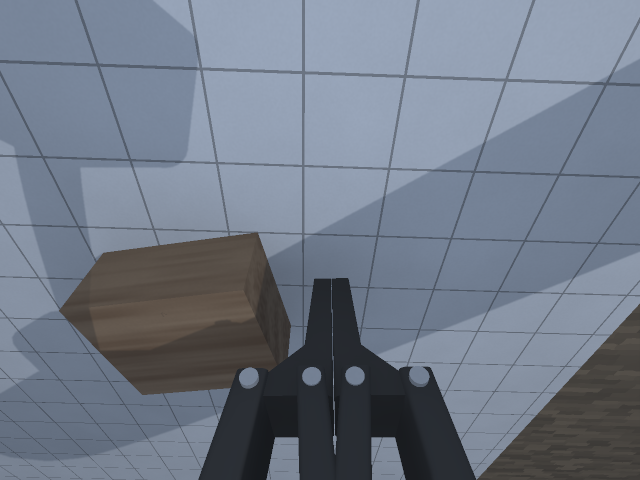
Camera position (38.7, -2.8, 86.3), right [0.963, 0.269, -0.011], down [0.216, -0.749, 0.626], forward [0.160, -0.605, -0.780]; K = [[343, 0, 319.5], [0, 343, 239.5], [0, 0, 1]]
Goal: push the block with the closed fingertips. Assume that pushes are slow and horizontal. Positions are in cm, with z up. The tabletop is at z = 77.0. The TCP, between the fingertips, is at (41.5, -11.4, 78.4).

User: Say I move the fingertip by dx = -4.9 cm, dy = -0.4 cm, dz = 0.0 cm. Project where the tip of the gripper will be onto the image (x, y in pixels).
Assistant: (186, 282)

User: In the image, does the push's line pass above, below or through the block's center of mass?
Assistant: Above it

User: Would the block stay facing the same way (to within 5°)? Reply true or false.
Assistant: false
